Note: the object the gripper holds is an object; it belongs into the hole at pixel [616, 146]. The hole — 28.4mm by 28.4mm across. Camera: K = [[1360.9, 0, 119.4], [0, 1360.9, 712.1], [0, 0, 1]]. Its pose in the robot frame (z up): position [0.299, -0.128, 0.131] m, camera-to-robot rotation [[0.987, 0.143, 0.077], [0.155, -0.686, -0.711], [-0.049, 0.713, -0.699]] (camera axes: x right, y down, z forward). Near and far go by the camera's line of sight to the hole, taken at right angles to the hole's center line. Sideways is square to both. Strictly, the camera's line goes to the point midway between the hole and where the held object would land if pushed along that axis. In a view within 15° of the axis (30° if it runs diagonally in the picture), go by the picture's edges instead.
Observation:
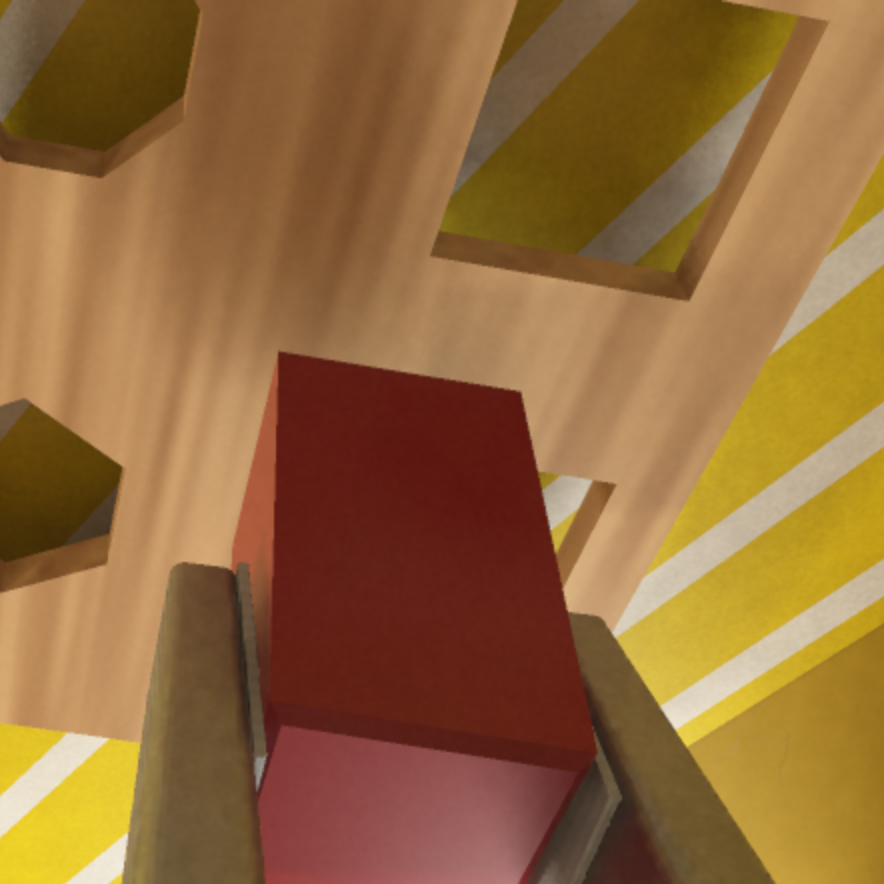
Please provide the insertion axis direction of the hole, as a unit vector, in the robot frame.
[0.00, 0.00, -1.00]
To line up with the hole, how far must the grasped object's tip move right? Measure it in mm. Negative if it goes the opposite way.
+31.6
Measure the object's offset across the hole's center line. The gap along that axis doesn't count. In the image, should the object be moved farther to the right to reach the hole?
Yes
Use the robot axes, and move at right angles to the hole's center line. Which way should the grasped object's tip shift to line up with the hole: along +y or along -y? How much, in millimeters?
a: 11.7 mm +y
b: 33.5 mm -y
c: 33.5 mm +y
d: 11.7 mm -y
c
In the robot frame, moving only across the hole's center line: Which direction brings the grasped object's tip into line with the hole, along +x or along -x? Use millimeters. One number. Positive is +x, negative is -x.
+16.0
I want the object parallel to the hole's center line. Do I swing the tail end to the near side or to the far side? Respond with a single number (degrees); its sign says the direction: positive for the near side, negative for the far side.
-2
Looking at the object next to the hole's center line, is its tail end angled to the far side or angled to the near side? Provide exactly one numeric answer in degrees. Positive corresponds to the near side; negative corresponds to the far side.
+2
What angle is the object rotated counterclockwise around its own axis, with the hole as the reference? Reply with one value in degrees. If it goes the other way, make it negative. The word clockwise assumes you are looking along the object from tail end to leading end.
+2
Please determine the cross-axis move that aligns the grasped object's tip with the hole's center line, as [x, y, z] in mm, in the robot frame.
[16.0, 33.5, 0.0]
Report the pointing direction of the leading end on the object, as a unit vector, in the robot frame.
[0.05, -0.01, -1.00]
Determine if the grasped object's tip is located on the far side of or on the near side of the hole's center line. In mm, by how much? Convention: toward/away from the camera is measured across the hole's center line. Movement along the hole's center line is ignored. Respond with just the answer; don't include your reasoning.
far side, 19.5 mm
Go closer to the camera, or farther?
Closer.
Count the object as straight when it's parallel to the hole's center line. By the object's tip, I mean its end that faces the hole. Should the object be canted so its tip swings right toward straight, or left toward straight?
Left
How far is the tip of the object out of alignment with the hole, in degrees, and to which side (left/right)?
2 degrees, right
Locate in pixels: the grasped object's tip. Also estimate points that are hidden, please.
(368, 466)
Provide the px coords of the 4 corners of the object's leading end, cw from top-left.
(287, 357), (504, 393), (440, 563), (245, 532)
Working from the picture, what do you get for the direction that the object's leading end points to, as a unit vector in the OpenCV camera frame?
[0.10, -0.70, 0.71]
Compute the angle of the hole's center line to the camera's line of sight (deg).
27°
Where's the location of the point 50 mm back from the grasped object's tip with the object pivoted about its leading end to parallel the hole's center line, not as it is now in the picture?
(415, 819)
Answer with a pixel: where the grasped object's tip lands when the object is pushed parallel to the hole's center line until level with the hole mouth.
(360, 409)
